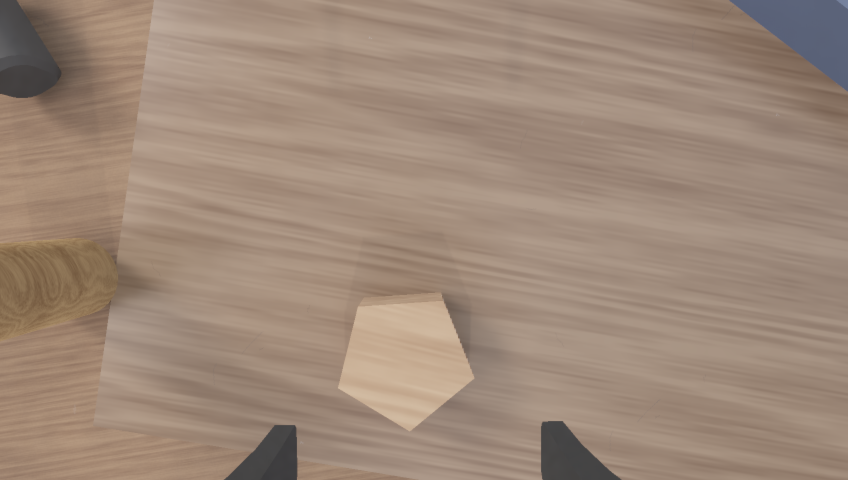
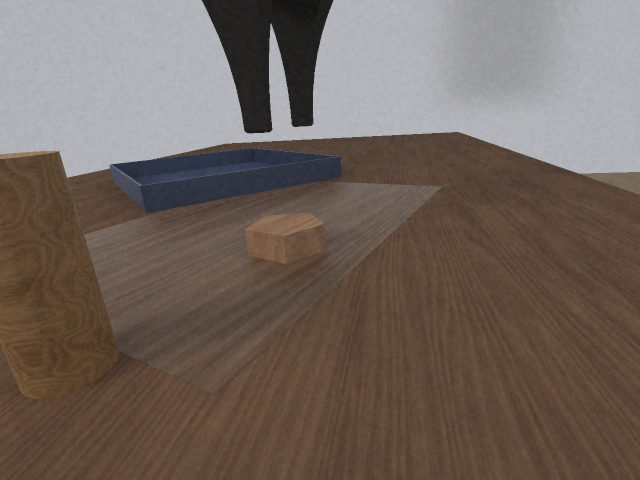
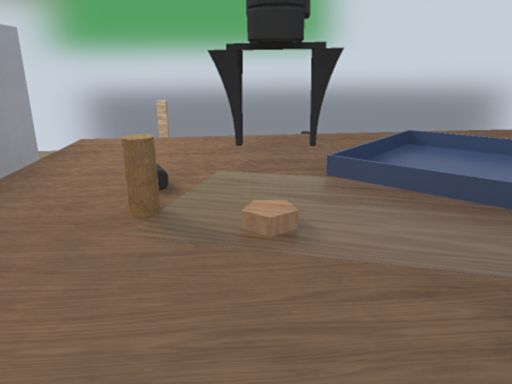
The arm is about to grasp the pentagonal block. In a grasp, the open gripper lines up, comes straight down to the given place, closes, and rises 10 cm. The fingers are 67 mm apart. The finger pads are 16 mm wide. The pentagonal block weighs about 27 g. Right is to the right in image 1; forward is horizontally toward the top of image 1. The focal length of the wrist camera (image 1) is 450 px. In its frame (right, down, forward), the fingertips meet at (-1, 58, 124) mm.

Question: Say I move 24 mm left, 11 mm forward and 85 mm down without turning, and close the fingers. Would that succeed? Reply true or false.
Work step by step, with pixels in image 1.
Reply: Open fingertips: (293, 331) and (439, 329)
Their height above the table: 2 mm
Way in: a finger hits the pentagonal block at (441, 325).
Answer: false

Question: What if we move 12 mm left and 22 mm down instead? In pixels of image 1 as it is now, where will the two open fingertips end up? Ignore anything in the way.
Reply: (278, 415) and (485, 412)

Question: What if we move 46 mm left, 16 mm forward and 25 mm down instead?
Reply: (174, 363) and (379, 361)

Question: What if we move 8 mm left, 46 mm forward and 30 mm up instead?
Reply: (212, 309) and (543, 305)

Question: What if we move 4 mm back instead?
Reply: (297, 465) and (540, 461)
